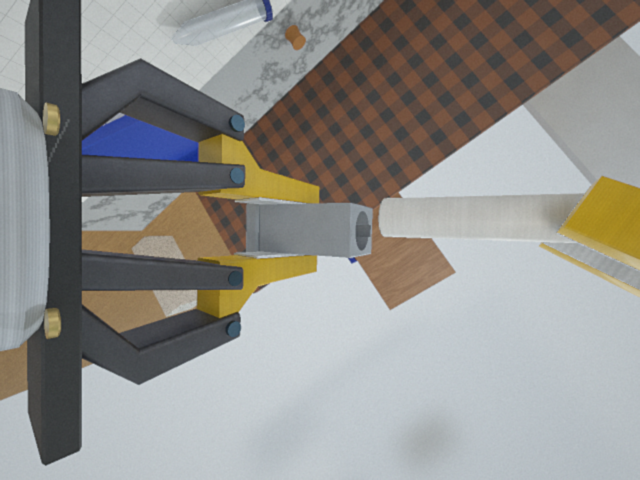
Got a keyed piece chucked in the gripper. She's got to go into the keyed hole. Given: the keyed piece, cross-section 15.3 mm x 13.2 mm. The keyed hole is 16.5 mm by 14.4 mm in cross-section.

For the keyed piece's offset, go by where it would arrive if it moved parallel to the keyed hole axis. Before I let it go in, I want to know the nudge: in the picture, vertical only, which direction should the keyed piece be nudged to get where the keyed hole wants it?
Down
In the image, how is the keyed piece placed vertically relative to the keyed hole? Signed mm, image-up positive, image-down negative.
+5 mm
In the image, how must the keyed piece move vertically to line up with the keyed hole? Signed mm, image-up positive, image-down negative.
-5 mm
